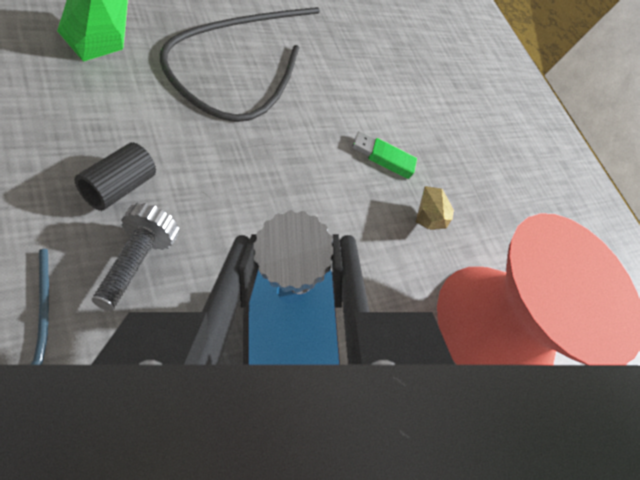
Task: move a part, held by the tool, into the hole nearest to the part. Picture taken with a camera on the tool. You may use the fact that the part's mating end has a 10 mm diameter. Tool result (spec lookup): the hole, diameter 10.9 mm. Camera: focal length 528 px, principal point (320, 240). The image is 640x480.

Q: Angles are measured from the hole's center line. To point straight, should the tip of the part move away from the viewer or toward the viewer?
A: toward
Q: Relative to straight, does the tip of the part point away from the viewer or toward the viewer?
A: away
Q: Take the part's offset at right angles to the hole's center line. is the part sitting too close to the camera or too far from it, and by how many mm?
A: too far from the camera, 1.0 mm
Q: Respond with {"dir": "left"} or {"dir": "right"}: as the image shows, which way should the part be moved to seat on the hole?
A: {"dir": "left"}
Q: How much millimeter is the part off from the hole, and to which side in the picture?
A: 3.4 mm to the right
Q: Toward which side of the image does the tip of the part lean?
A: Right
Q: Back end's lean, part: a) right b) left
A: b
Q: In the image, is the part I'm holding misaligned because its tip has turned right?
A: Yes
